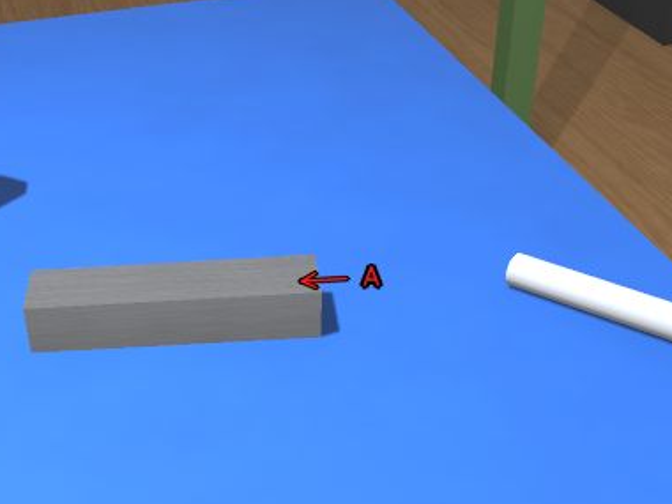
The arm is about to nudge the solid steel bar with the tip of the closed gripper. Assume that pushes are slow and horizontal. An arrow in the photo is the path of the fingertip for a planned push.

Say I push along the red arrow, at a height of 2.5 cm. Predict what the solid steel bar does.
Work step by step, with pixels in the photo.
The push goes from (347, 278) to (301, 281).
In the photo, it goes mostly left.
The center of mass is at (174, 303). Projected to the push's height, it's at (172, 288).
The push's line passes through the center of mass.
Pushing left, through the center of mass, slides it with almost no turn.
Answer: It slides along with almost no turn.
